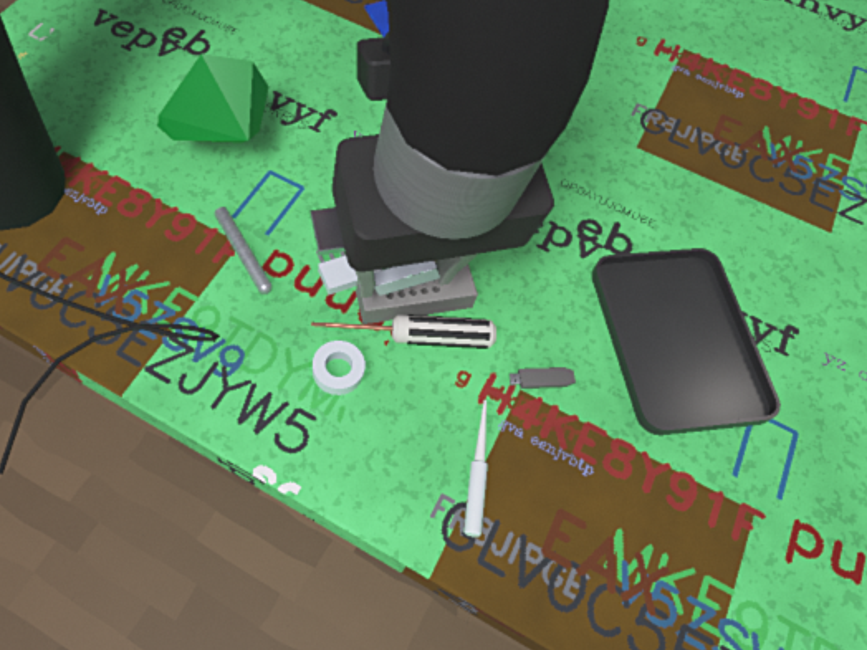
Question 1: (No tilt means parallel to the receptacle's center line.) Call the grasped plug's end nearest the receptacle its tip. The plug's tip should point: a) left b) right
a
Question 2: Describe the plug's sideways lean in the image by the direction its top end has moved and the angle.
Left, 12°
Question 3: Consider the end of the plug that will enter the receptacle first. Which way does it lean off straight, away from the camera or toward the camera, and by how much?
Away from the camera, 17°
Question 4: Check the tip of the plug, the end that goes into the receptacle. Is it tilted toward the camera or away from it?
Away from it
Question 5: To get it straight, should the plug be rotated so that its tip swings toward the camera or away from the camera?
Toward the camera
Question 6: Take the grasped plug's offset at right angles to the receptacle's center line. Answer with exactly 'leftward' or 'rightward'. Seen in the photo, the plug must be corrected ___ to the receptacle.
rightward
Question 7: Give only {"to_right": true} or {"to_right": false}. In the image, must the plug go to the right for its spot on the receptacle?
{"to_right": true}
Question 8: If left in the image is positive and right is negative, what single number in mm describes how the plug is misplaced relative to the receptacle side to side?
+2.4 mm
